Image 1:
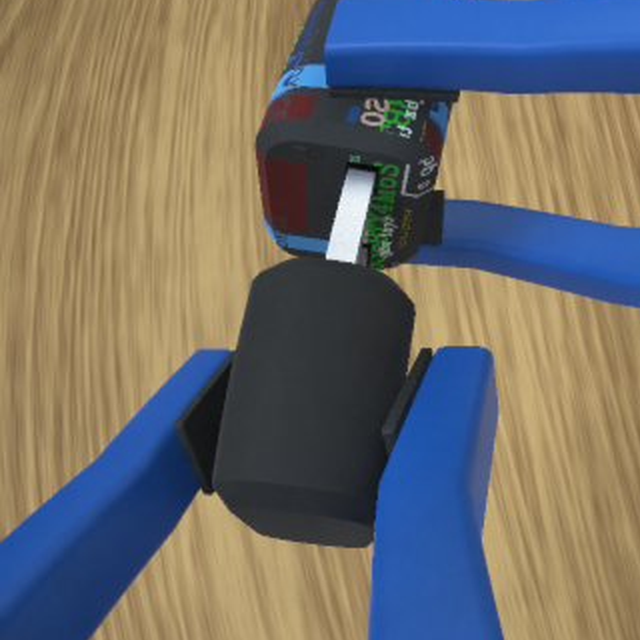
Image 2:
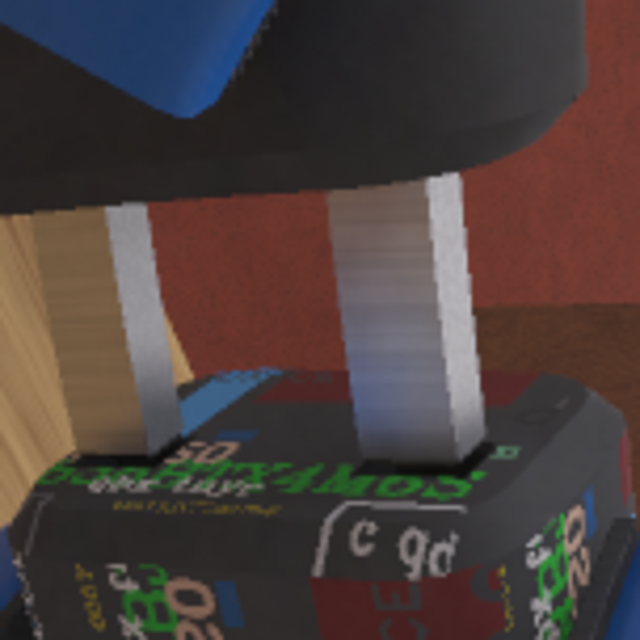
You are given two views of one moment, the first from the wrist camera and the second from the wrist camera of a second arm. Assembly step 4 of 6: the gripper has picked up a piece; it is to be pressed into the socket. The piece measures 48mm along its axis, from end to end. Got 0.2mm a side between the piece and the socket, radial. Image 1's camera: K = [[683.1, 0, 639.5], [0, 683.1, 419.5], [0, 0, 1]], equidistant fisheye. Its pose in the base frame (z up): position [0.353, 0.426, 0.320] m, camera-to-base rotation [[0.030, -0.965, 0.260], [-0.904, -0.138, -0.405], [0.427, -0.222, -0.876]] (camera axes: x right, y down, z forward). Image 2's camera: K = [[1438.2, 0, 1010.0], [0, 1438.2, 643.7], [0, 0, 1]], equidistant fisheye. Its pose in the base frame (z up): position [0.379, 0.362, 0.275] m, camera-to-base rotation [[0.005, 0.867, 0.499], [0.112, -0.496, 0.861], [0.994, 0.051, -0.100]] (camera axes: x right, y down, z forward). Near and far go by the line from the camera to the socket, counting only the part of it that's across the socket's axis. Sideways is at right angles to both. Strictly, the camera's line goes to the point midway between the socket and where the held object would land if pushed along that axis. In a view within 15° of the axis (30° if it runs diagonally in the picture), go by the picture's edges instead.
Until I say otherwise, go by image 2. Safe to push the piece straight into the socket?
Yes. It's lined up and straight, so push it straight in.

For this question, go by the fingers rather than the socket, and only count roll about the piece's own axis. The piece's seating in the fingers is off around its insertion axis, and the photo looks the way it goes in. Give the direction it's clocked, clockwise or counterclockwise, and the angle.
clockwise, 22°
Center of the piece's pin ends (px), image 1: (358, 220)
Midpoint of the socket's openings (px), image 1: (358, 219)
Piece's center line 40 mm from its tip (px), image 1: (313, 470)
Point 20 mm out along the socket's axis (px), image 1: (334, 334)
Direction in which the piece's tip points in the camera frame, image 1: [0.01, -0.96, 0.29]
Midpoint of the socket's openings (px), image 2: (269, 453)
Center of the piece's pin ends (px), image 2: (269, 450)
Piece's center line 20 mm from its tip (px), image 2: (221, 125)
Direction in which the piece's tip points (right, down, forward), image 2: [-0.03, 0.86, 0.50]
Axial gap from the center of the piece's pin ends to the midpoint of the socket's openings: 0.2 mm
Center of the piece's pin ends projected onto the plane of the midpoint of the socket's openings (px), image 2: (269, 454)
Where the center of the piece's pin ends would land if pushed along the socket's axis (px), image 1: (358, 219)
